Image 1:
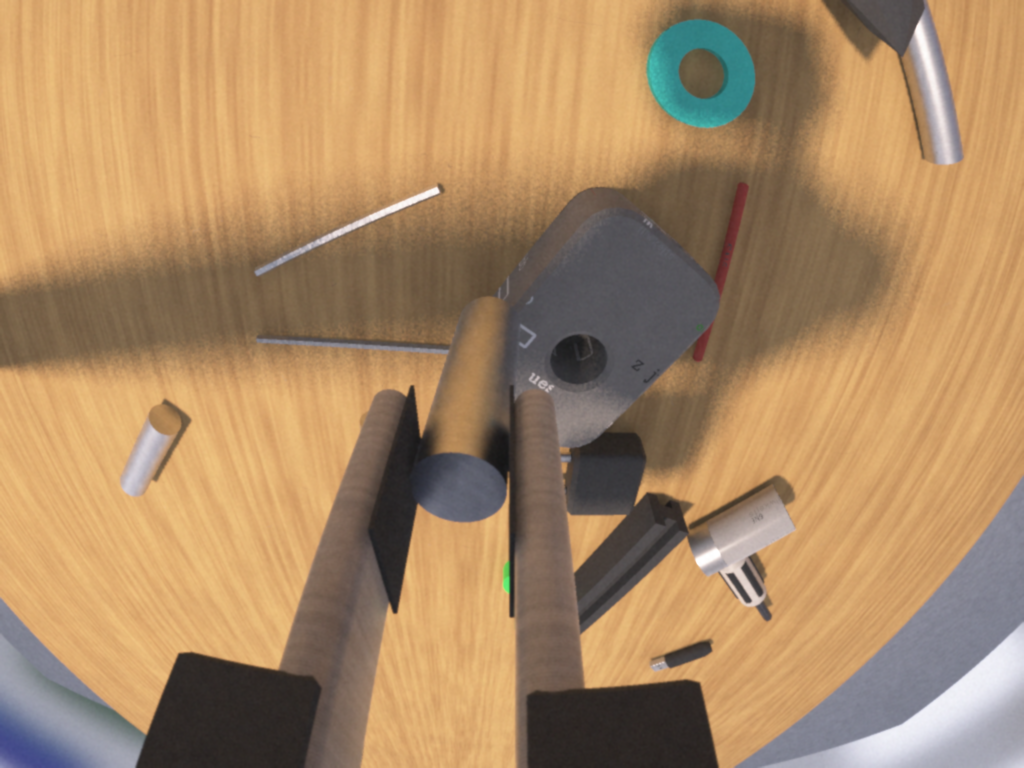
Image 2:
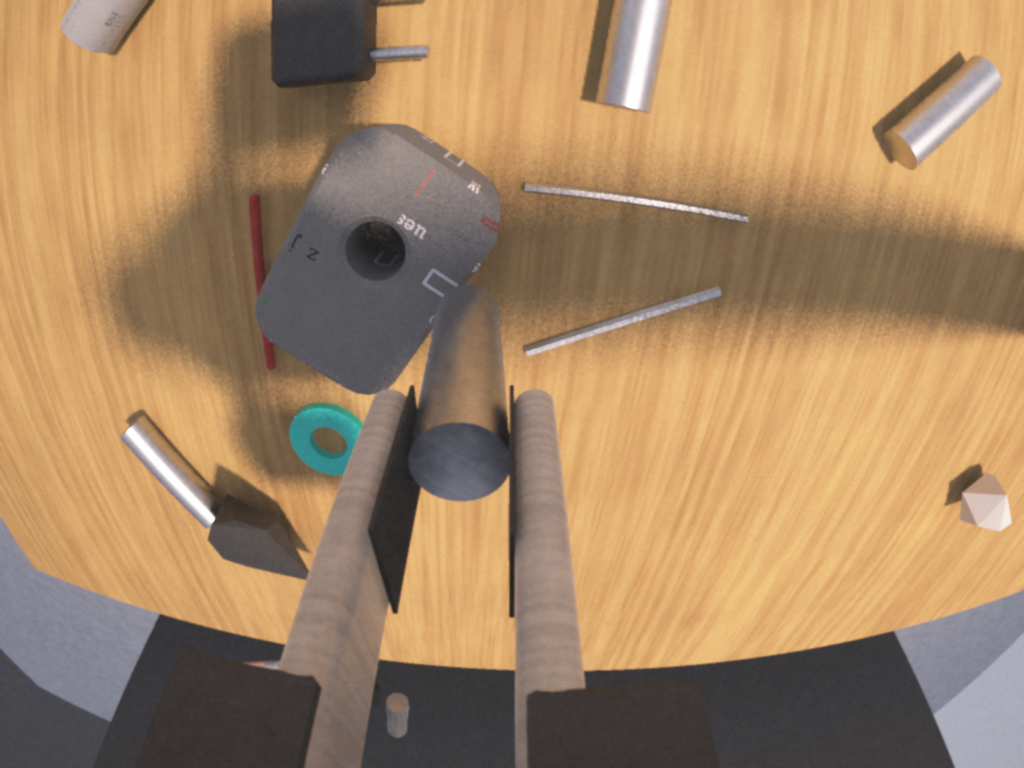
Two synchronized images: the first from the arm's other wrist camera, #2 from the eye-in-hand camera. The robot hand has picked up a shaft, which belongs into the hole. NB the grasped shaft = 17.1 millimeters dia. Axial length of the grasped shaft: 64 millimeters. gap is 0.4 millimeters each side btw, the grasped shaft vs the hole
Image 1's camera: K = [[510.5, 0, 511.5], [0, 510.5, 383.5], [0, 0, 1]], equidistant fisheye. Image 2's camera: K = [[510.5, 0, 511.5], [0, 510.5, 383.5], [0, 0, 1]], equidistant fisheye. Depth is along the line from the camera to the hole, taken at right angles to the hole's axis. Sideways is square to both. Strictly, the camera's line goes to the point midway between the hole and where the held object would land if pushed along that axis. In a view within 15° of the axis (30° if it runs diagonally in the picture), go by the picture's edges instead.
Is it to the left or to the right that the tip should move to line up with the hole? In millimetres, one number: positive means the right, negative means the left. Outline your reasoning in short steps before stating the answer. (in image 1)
Tip at [489, 325], hole at [579, 362]
Gap along the axis ≈ 6.8 mm
Pushed straight in, it lands at [490, 314]
Its miss has a component of 84.6 px to the left
Scale that way ≈ 3.4 px/mm
Offset = 84.6 / 3.4 = 24.9 mm
=> 24.9
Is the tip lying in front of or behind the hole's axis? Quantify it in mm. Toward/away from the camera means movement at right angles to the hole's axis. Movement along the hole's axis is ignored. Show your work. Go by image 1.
Image 1: tip at [489, 325], hole at [579, 362]
Image 2: tip at [468, 313], hole at [373, 253]
Let g be the gap along the axis, d the offset away from image 1's camera, and s the offset to the right in image 1
s ≈ -24.9 mm
In image 1 it looks -15.6 mm out along the axis: 0.52 g + 0.85 d + 0.13 s = -15.6
In image 2 it looks -4.6 mm out along the axis: 0.37 g - 0.58 d + 0.72 s = -4.6
Solving: g = 6.7 mm, d = -18.7 mm
=> 18.7 mm in front
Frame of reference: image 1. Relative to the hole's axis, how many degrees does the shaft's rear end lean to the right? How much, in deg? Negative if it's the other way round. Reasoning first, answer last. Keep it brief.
Tip at [489, 325]
50 mm back along its center line: [466, 440]
If it were straight, that would be at [480, 440]
The difference has a component of 13.1 px to the left
At about 5.14 px/mm, that's 13.1 / 5.14 = 2.5 mm
Its rear end leans asin(2.5 / 50) = 3° that way, so its tip points to the right
=> -3
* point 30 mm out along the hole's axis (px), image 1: [592, 422]
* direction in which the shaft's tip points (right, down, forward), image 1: [0.05, -0.54, 0.84]
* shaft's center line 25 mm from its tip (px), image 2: [465, 356]
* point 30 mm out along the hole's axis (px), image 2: [341, 291]
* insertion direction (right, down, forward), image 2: [0.00, -0.51, 0.86]
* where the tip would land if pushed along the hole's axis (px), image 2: [470, 304]
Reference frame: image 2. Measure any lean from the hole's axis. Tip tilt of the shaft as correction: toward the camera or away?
As correction, the tip should be tilted 2° toward the camera.
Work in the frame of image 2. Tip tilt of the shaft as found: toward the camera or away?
As found, the tip is tilted 2° away from the camera.
